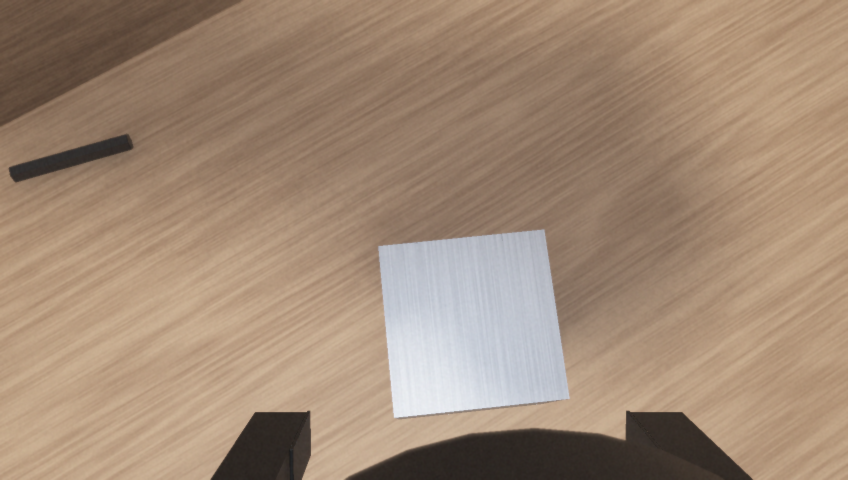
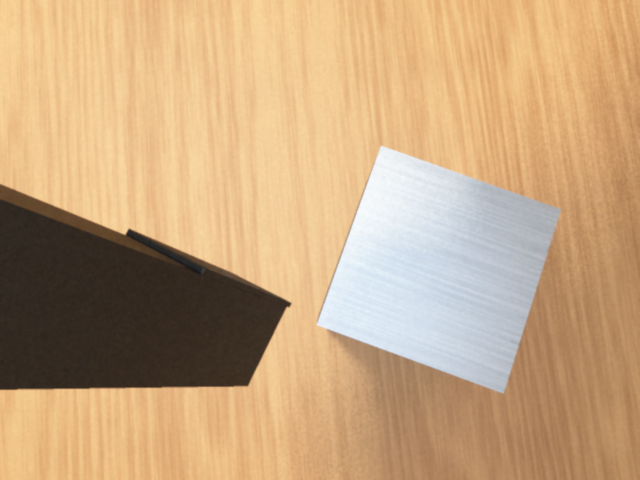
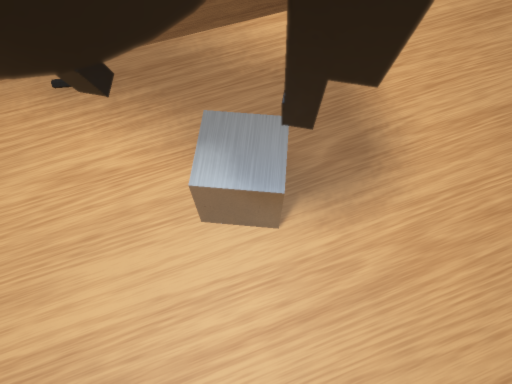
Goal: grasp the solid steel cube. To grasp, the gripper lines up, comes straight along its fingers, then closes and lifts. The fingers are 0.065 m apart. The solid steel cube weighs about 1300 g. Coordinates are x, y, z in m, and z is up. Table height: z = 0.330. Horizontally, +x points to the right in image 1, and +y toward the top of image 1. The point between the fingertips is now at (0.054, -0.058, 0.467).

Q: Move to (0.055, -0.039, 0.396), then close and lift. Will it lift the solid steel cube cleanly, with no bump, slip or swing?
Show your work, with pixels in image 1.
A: Open fingertips: (350, 367) and (562, 367)
Their height above the table: 0.066 m
Way in: clear.
Between the pads: nothing. They close 0.009 m short of it.
Answer: No

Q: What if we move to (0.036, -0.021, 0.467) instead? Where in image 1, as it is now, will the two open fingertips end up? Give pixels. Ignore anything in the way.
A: (237, 259) and (534, 259)

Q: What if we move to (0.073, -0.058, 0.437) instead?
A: (408, 432) and (672, 431)

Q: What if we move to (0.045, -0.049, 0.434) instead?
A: (296, 394) and (554, 394)

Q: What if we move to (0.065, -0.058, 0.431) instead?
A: (377, 431) and (634, 431)
